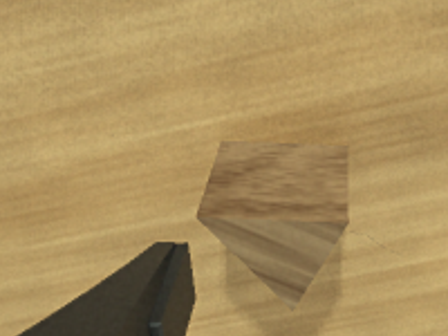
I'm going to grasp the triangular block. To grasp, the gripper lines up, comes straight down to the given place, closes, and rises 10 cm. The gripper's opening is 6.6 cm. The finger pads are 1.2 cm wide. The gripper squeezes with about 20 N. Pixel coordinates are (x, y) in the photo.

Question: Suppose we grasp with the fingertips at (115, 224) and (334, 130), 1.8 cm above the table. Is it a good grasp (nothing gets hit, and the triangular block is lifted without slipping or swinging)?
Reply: Yes.
